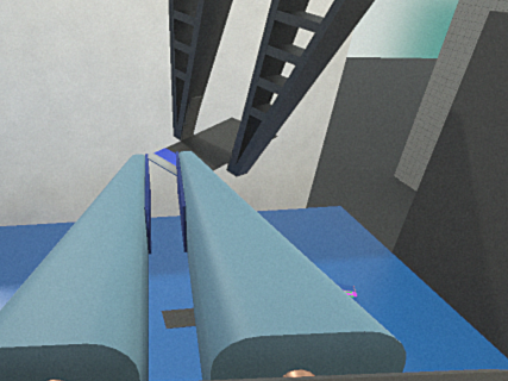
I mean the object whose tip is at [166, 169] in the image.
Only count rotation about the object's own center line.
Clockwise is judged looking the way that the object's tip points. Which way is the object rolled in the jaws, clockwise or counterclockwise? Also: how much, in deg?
clockwise, 6°
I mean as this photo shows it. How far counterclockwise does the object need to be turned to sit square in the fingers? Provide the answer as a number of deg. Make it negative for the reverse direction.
-6
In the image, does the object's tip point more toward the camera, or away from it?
toward
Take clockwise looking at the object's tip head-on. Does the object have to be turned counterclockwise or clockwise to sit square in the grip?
clockwise
